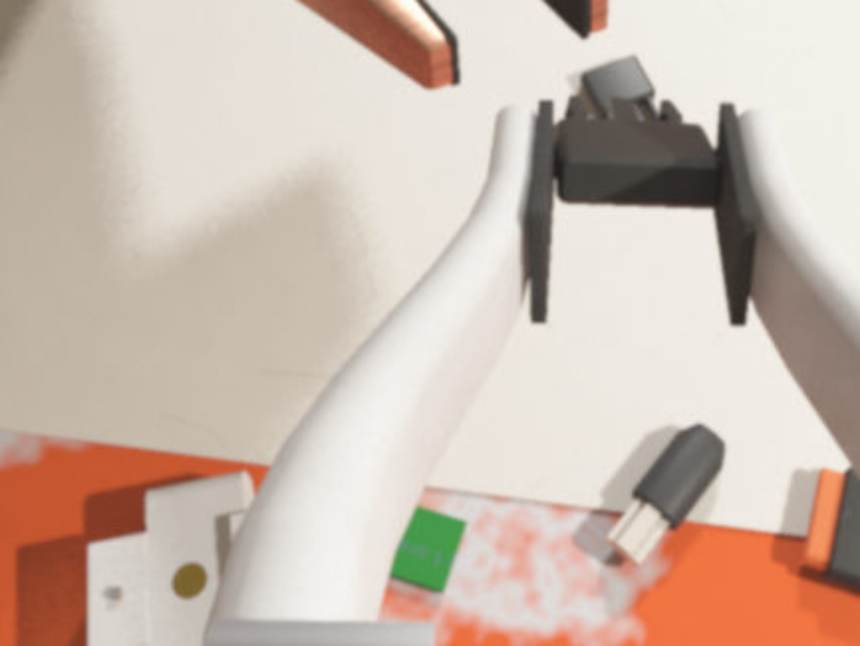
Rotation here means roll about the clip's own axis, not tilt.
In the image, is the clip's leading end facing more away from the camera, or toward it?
Away

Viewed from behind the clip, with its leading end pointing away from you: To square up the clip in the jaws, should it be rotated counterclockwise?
Yes
